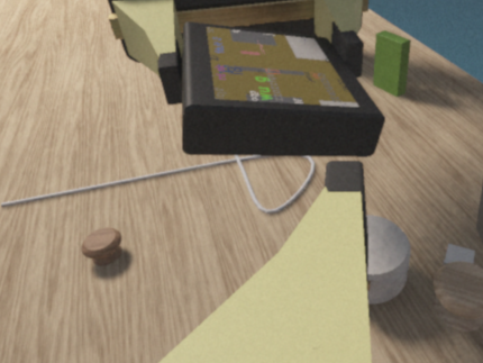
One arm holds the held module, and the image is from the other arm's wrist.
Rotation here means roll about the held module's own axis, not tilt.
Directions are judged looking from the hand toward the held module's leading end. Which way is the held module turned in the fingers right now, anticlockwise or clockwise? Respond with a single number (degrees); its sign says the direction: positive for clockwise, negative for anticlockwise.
-13.6

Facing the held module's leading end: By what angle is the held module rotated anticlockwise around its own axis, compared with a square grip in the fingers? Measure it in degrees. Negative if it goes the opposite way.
-13.6
